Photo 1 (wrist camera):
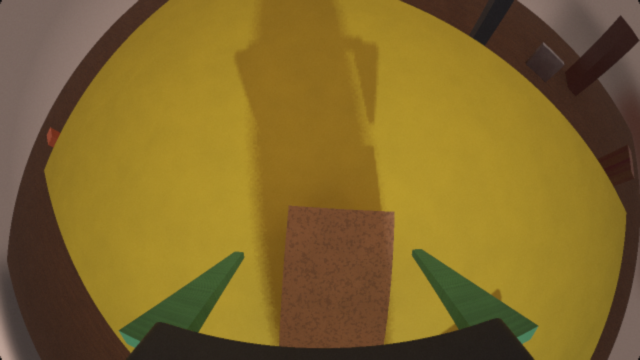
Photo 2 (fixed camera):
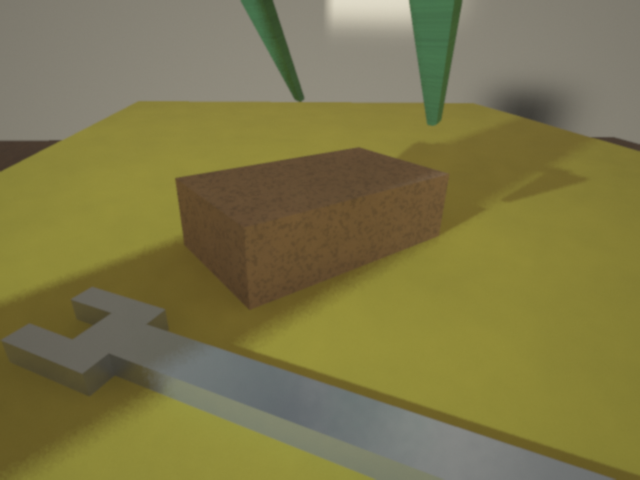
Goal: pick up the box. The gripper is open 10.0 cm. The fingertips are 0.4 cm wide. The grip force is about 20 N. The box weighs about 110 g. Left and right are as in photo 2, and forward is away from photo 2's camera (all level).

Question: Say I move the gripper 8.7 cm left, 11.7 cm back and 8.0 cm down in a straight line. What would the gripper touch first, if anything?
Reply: The box
